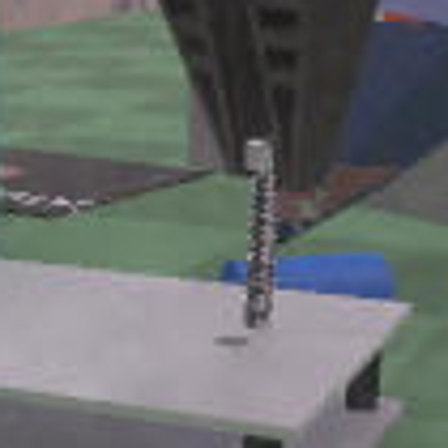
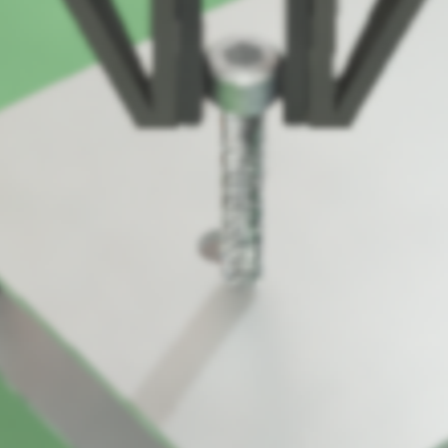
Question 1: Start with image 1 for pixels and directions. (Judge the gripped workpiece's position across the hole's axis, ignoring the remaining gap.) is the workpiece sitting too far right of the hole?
yes
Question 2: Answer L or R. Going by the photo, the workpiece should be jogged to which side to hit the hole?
L
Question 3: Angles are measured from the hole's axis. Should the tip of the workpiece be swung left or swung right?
It should be swung right.
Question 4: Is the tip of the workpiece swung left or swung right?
It's swung left.
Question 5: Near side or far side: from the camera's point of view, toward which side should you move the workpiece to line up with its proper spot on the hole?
Near side
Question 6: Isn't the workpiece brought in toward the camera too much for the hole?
No
